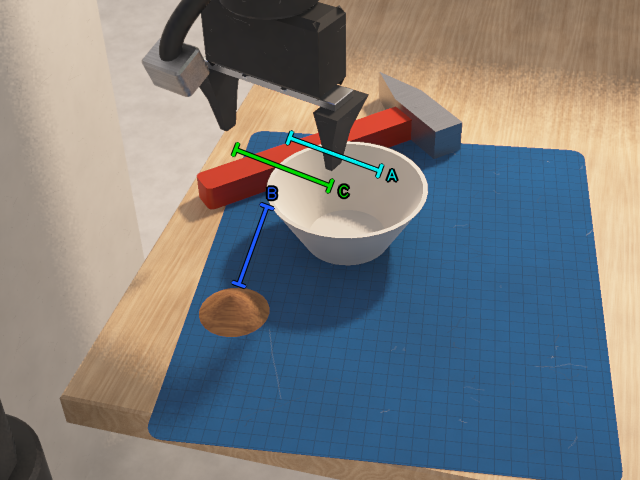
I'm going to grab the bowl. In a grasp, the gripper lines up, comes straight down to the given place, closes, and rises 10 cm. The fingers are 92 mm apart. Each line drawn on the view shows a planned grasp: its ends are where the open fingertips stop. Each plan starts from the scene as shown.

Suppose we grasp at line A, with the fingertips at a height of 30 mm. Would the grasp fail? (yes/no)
yes

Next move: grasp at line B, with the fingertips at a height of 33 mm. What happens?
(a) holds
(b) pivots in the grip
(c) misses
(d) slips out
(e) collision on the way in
e
